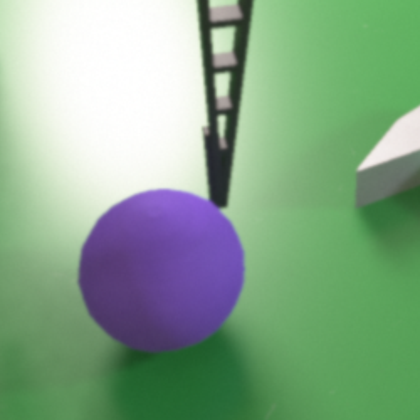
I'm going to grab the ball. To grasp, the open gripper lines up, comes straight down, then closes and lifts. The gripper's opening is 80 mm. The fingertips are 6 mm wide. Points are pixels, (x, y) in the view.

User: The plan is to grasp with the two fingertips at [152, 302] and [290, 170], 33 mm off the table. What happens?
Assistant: A finger hits the ball on the way in.
